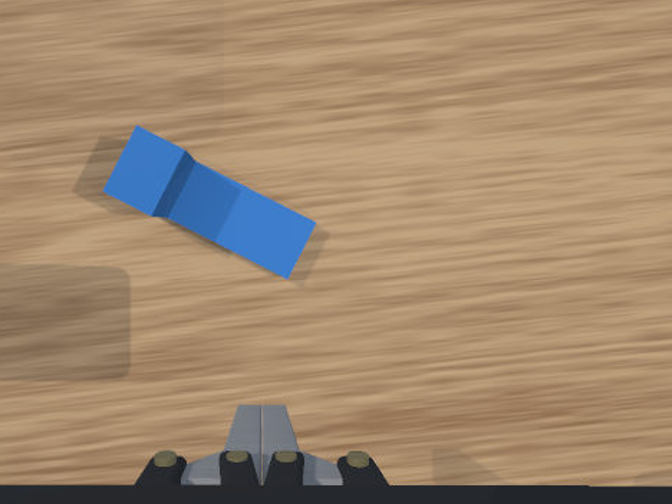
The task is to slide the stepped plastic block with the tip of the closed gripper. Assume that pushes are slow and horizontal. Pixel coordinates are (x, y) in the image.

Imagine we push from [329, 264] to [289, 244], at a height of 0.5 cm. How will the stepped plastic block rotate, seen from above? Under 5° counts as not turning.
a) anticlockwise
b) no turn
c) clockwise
b
